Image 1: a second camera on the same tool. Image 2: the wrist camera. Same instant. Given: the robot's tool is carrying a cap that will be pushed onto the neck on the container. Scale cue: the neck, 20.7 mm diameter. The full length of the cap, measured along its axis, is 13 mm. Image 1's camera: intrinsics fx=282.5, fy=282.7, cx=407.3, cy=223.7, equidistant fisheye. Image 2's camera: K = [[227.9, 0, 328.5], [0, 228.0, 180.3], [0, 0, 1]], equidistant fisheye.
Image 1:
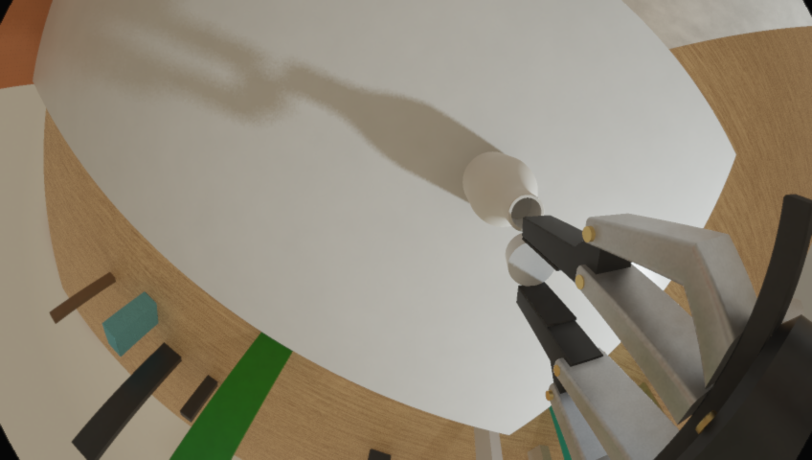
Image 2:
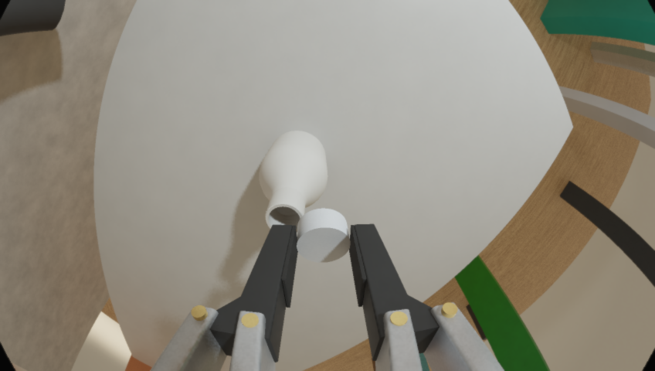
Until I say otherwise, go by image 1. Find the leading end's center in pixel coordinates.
[527, 253]
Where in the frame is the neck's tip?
[526, 213]
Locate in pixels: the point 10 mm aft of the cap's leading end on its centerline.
[531, 261]
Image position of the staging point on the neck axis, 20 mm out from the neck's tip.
[539, 226]
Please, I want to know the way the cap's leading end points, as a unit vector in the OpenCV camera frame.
[0.20, -0.35, 0.92]
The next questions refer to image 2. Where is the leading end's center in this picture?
[322, 226]
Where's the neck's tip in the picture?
[284, 220]
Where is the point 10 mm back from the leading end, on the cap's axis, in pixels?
[323, 241]
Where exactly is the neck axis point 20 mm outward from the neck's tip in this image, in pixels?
[279, 245]
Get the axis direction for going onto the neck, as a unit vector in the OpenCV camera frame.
[-0.05, -0.44, 0.90]
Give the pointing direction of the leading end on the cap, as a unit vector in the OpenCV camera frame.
[-0.07, -0.54, 0.84]
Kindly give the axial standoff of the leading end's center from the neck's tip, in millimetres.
6.2
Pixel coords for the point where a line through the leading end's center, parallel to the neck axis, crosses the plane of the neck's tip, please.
[321, 219]
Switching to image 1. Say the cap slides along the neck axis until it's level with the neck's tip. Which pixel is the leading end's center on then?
[524, 248]
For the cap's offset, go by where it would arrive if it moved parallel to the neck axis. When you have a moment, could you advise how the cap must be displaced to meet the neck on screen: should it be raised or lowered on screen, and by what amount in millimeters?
Raised, 19.6 mm
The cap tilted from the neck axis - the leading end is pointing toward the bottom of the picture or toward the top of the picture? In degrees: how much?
2° up
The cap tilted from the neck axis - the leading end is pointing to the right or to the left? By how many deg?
7° right
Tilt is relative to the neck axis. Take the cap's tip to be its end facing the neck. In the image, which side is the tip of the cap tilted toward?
Right
